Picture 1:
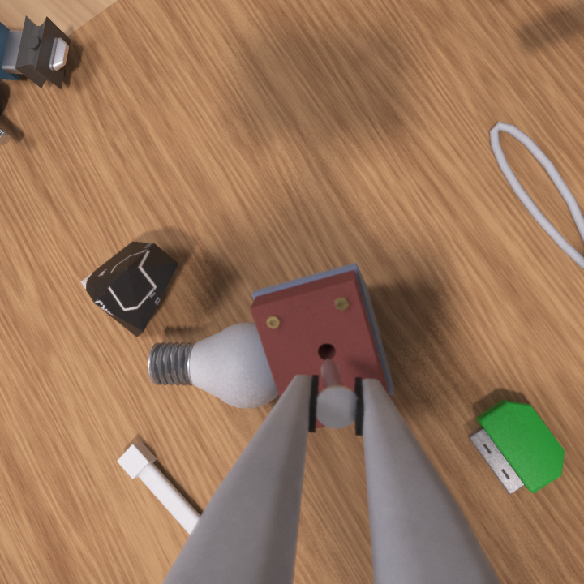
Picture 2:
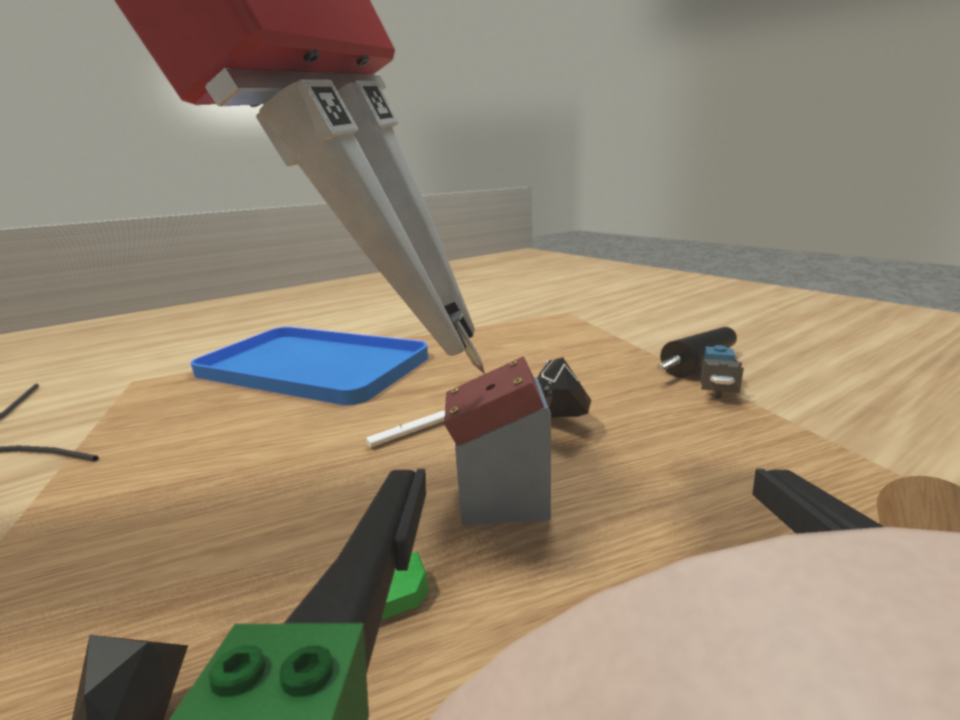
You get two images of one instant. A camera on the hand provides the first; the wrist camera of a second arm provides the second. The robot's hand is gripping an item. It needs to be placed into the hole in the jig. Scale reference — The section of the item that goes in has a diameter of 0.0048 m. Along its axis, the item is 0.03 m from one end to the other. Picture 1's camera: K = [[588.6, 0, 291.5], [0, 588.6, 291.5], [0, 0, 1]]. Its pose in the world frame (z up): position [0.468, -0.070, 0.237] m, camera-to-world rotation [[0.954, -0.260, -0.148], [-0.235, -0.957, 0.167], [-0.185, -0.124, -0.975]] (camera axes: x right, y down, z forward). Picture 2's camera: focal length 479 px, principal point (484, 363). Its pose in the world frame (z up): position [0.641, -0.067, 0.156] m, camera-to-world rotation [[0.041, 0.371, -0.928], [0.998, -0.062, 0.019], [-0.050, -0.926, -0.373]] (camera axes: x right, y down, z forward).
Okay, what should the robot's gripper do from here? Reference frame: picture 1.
Tilt the item's back end 5° to the left, pivoting on its tip. Move the item 0.8 mm away from the viewer. Then slide it straight in.
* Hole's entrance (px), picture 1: (326, 351)
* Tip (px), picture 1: (327, 358)
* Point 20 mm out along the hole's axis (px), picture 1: (325, 379)
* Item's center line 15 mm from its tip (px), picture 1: (332, 381)
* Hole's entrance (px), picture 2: (490, 387)
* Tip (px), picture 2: (484, 373)
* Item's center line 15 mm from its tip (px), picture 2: (467, 346)
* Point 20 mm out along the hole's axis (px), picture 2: (470, 349)
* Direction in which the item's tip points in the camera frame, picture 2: [0.47, 0.78, 0.42]
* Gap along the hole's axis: 7.5 mm
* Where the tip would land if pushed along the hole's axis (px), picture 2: (491, 387)
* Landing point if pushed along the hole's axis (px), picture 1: (328, 349)
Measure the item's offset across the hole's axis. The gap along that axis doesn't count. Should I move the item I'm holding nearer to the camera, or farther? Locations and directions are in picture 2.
I should move it farther.
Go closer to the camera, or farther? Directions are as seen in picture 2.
Farther.
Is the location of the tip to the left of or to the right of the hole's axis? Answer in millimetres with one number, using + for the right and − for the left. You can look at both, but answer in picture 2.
+0.5
